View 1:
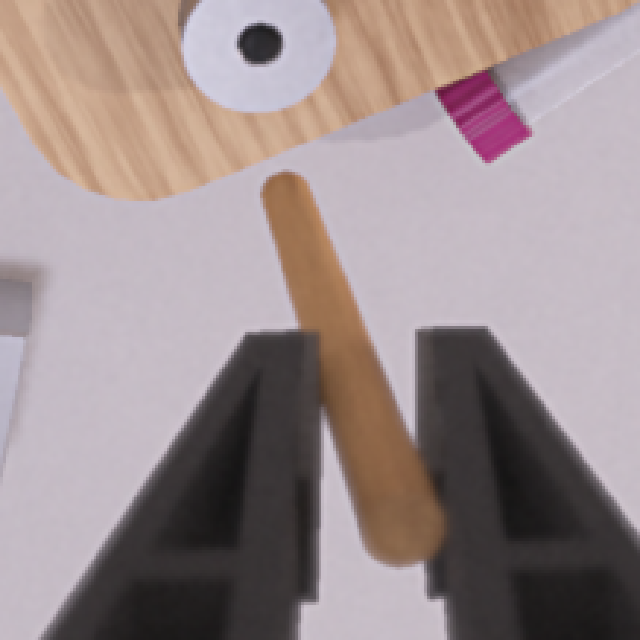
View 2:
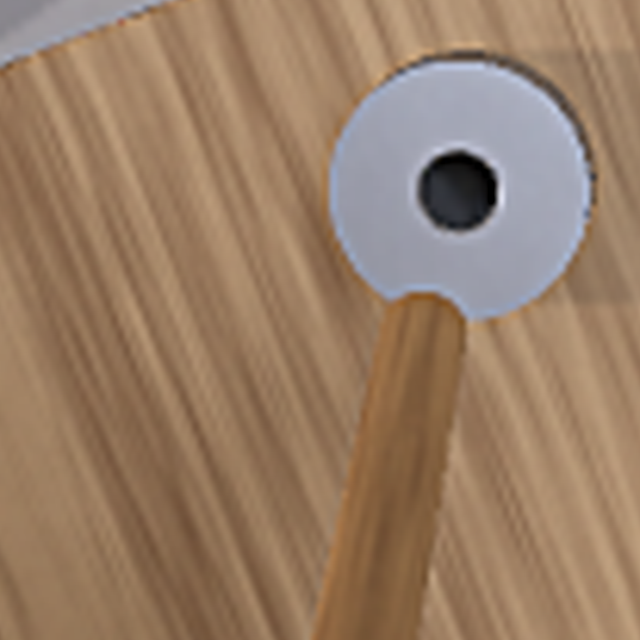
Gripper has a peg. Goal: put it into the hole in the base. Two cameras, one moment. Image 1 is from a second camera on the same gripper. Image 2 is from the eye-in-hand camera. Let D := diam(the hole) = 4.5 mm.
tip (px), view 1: [285, 194]
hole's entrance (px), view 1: [259, 45]
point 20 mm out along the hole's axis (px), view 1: [281, 140]
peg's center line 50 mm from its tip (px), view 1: [368, 431]
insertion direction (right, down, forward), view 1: [-0.17, -0.48, 0.86]
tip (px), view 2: [423, 330]
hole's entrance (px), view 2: [458, 192]
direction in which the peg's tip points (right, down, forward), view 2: [0.10, -0.45, 0.89]
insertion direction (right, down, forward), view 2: [0.11, -0.20, 0.97]
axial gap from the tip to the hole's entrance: 33.3 mm
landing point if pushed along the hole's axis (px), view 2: [476, 229]
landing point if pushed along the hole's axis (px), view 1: [248, 26]
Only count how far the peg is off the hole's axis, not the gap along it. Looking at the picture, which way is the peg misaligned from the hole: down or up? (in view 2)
Down
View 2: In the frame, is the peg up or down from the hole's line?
It's down from the line in the frame.
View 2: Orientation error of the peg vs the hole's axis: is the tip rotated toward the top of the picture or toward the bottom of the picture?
up
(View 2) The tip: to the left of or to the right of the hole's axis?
right
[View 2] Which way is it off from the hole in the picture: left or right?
Right
